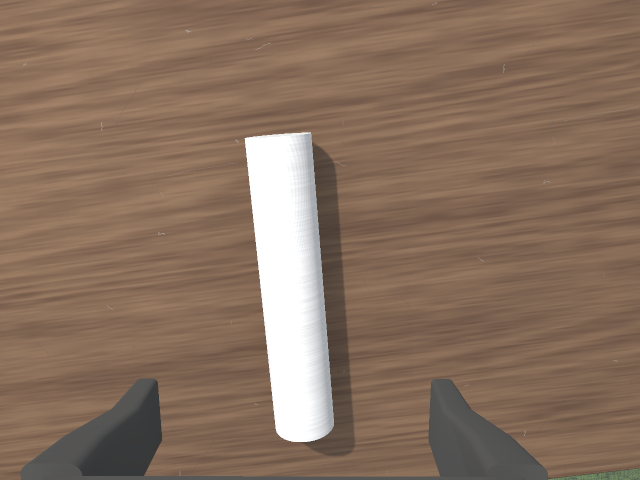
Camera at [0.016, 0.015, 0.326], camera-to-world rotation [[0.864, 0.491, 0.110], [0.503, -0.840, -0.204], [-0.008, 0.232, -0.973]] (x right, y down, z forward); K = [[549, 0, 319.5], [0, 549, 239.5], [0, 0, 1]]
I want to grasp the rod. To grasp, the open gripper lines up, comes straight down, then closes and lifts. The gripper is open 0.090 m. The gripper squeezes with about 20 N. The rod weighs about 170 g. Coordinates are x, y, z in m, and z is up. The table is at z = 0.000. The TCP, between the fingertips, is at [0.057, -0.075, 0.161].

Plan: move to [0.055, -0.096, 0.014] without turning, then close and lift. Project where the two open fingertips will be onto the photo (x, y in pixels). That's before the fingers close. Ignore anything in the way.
[212, 306] and [361, 306]

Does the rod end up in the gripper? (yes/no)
yes
